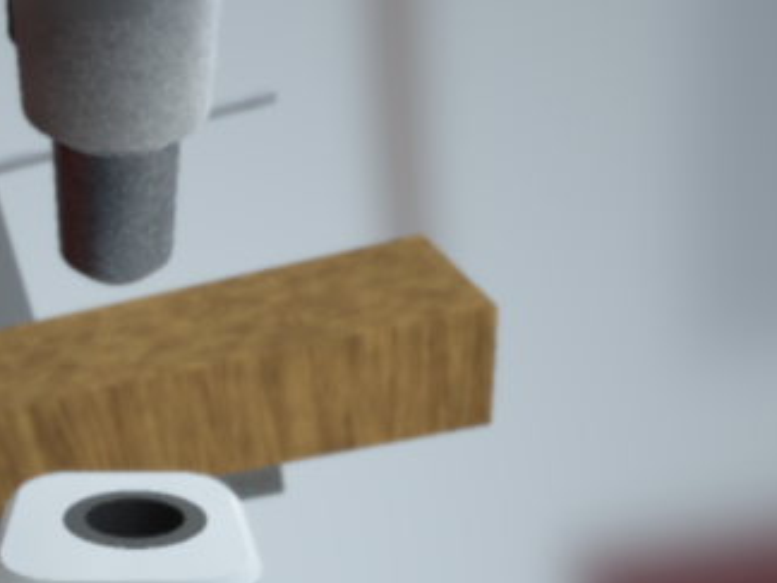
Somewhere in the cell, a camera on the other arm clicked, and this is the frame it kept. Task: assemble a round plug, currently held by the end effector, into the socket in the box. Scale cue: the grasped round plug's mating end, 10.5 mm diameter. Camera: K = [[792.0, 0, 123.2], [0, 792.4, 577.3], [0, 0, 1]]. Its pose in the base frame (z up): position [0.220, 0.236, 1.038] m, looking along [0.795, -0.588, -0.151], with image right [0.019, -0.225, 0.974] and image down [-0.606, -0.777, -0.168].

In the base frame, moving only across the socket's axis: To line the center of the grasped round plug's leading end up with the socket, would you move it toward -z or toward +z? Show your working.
Move to the right ≈ 2.0 mm, along [0.02, -0.22, 0.97]
Move further from the camera ≈ 1.4 mm, along [0.99, -0.15, -0.05]
z: 2.0 × 0.97 + 1.4 × -0.05 = 1.9 mm
So: +z
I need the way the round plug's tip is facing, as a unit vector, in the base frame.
[0.32, -0.92, -0.23]
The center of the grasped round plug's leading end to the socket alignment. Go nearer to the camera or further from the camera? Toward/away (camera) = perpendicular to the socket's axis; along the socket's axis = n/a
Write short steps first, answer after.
Tip at [115, 260], socket at [134, 517]
Gap along the axis ≈ 26.5 mm
Pushed straight in, it lands at [117, 522]
Its miss has a component of 5.1 px nearer to the camera
Scale that way ≈ 3.71 px/mm
Offset = 5.1 / 3.71 = 1.4 mm
So: Further
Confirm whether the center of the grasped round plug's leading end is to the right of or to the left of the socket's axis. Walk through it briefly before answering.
Tip at [115, 260], socket at [134, 517]
Gap along the axis ≈ 26.5 mm
Pushed straight in, it lands at [117, 522]
Its miss has a component of 17.9 px to the left
Scale that way ≈ 9.15 px/mm
Offset = 17.9 / 9.15 = 2.0 mm
So: Left
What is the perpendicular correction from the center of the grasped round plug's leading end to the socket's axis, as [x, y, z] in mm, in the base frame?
[1.4, -0.7, 1.8]
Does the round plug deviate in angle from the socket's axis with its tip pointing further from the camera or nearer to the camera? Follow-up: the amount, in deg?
Further, 28 degrees
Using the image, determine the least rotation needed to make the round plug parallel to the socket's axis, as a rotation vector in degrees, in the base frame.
[-1, 6, -28]
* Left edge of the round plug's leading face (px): [76, 260]
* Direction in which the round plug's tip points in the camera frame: [-0.01, 0.55, 0.83]
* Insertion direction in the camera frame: [0.00, 0.88, 0.47]
